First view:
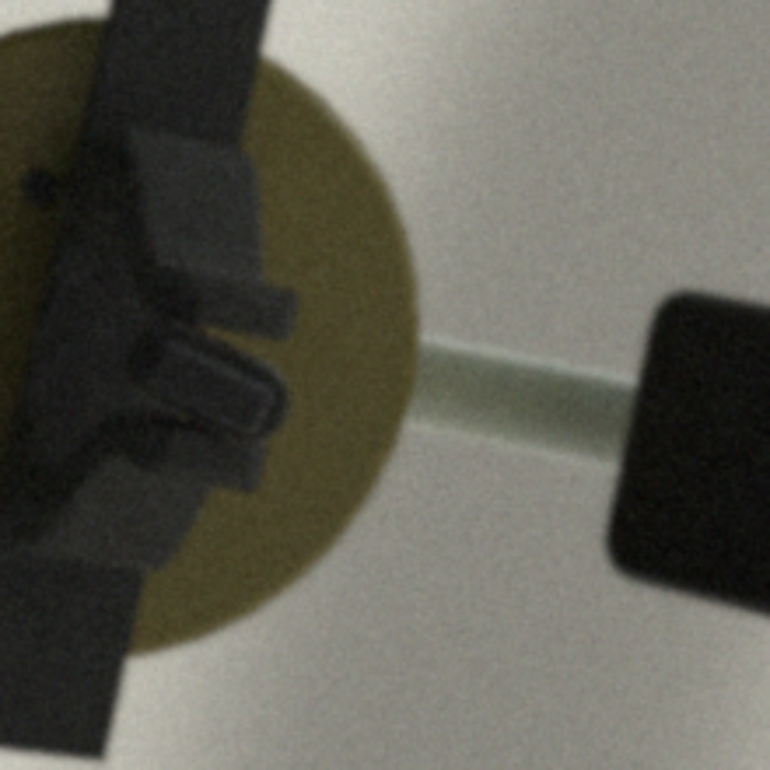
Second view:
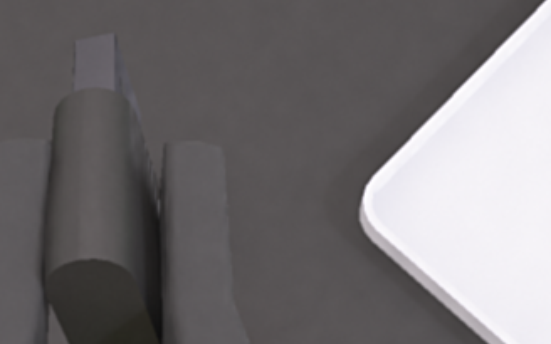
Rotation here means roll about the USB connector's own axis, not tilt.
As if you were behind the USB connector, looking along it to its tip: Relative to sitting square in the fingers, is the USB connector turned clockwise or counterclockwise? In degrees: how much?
Counterclockwise, 15.4°
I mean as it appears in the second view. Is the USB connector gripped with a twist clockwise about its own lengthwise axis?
No
